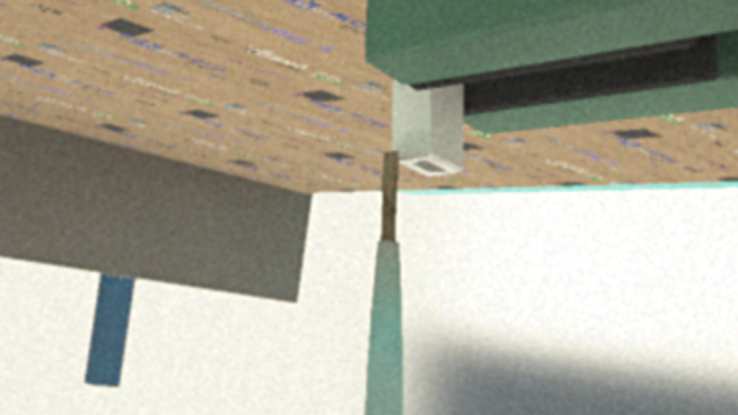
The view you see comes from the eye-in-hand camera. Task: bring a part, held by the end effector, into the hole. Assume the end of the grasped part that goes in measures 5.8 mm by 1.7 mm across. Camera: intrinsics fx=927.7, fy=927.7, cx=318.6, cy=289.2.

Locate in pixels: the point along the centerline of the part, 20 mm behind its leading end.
(385, 322)
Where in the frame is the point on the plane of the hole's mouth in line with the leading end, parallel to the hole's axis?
(390, 155)
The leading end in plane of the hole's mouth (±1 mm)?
Yes
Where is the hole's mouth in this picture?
(428, 166)
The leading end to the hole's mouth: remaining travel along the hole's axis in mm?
0.2 mm
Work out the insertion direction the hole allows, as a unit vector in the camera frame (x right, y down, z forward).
[0.02, -0.99, 0.12]
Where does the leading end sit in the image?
(390, 157)
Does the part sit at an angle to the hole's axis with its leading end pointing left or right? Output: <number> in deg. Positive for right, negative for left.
+1
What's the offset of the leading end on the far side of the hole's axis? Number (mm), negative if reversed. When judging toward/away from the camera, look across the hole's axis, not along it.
-5.5
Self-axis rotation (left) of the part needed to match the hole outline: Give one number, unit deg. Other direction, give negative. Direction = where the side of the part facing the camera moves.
+32
